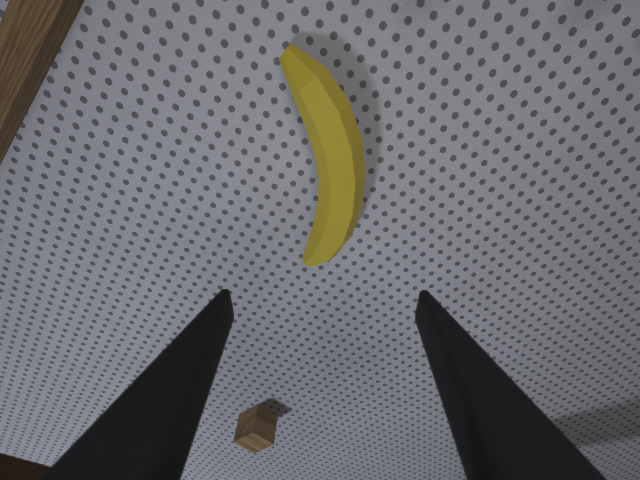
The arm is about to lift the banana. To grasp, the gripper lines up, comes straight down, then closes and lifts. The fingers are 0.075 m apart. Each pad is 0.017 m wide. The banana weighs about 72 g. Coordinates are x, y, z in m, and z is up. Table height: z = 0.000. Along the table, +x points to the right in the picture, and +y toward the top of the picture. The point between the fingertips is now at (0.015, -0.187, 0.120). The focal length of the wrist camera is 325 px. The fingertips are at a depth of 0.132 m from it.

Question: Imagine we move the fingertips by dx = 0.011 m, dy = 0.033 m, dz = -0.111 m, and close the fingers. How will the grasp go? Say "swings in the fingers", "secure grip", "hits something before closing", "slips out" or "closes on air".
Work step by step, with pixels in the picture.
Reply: Open fingertips: (283, 145) and (400, 145)
Their height above the table: 0.010 m
Way in: clear.
The fingers overlap it by 0.017 m from their tips.
Width at the pads: 0.034 m
Once gripped, the pads press on it about 5° from head-on.
Weight: about 72 g
Center of mass: (331, 177), 0.021 m horizontally from the middle of where it's gripped
The pads can hold that.
Answer: secure grip

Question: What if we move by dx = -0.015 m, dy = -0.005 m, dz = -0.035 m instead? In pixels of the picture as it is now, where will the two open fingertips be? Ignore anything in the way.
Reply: (220, 262) and (368, 263)

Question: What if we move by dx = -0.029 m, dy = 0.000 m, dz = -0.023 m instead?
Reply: (182, 267) and (341, 268)

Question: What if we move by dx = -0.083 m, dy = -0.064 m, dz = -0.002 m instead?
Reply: (91, 390) and (235, 392)

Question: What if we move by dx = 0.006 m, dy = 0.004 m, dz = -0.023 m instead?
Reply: (256, 261) and (420, 262)

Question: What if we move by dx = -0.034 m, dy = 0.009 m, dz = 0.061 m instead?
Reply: (20, 450) and (339, 454)

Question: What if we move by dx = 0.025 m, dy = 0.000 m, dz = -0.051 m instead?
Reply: (301, 238) and (440, 238)

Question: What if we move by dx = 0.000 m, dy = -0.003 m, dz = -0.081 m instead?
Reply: (264, 216) and (385, 216)

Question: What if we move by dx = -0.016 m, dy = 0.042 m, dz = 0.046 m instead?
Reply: (82, 305) and (424, 307)
